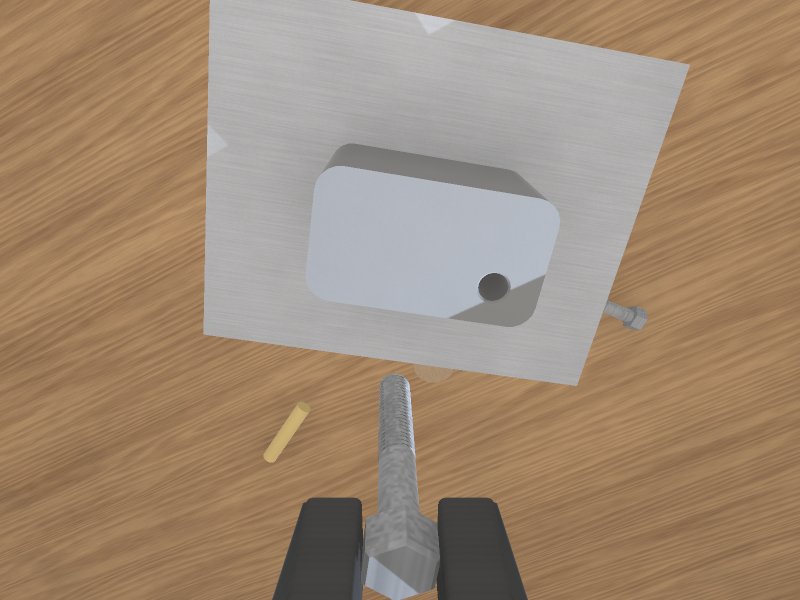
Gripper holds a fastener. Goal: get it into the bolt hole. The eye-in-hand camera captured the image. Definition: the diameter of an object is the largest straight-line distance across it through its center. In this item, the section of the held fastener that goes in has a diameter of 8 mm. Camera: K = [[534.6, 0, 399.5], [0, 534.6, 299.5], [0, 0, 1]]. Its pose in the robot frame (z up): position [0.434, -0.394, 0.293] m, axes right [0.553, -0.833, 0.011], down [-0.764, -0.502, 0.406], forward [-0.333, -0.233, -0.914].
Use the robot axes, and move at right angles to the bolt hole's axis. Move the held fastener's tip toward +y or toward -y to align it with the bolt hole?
-y
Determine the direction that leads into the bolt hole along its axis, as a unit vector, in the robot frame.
[0.00, 0.00, -1.00]
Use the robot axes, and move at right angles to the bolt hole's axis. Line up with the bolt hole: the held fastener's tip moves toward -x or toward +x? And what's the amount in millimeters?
+x, 29.1 mm
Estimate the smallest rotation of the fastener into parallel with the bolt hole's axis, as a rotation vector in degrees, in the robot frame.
[0, -1, 0]
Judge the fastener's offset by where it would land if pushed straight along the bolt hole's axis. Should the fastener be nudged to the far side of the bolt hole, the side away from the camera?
No
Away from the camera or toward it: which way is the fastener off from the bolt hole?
away
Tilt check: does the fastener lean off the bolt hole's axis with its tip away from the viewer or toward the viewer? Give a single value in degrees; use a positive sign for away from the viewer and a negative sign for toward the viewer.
1
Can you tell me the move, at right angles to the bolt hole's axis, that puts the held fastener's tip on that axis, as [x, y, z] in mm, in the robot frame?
[29.1, -16.3, 0.0]
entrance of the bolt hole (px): (493, 287)
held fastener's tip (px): (394, 385)
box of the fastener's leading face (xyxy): [379, 373, 409, 398]
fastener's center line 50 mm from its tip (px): (399, 541)
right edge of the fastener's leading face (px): (408, 383)
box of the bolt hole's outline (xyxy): [478, 273, 508, 301]
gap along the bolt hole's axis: 29.2 mm
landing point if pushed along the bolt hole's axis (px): (394, 333)
